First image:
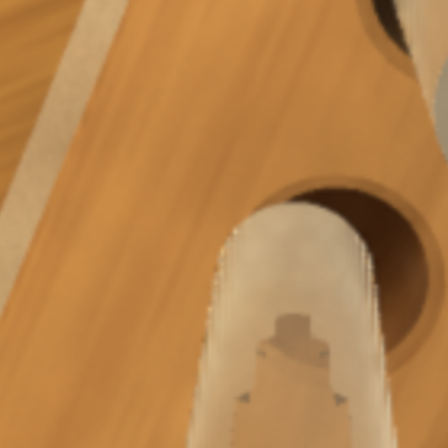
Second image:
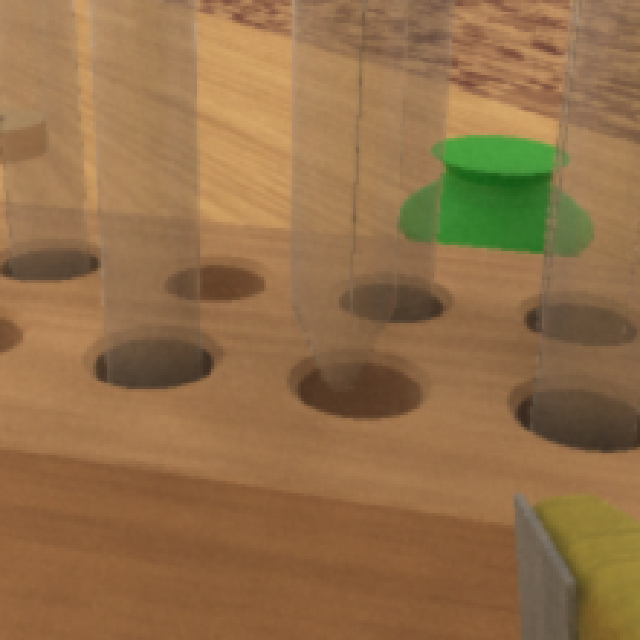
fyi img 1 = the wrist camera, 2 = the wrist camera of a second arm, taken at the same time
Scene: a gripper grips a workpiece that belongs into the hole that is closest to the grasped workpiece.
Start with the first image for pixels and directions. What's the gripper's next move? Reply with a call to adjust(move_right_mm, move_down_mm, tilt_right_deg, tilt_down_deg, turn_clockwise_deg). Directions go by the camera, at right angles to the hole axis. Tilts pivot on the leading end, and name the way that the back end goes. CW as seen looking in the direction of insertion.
adjust(3.3, 3.1, 0, 1, 0)
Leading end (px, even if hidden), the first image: [294, 248]
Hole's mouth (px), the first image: [335, 282]
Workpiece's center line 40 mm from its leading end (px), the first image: [292, 392]
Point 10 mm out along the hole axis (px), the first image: [337, 315]
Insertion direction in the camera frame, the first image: [0.01, -0.18, 0.98]
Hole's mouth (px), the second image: [360, 382]
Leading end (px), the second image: [340, 386]
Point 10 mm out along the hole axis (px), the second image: [363, 307]
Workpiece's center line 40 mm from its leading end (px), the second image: [349, 49]
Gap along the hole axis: 1.5 mm
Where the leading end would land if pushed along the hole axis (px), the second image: [340, 396]
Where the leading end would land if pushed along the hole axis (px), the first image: [294, 244]

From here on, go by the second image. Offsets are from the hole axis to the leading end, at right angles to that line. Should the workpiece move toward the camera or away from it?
away
